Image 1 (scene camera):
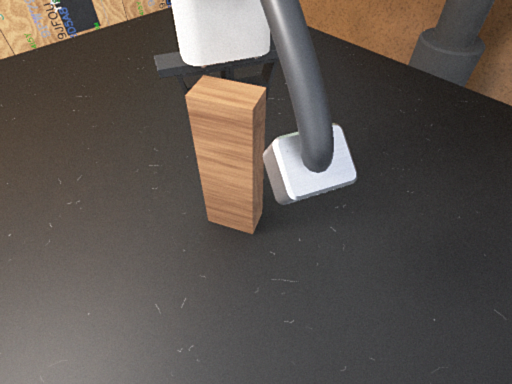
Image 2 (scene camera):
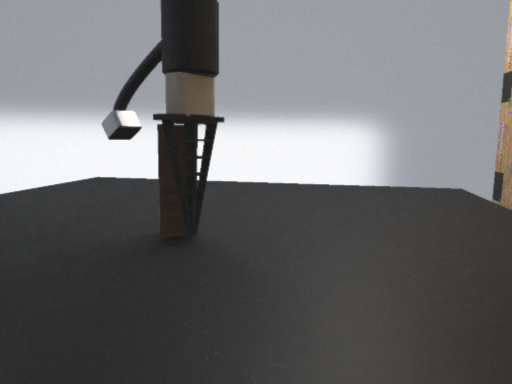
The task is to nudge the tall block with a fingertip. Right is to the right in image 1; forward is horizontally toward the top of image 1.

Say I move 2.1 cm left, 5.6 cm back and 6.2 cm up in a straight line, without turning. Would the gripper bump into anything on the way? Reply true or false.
true
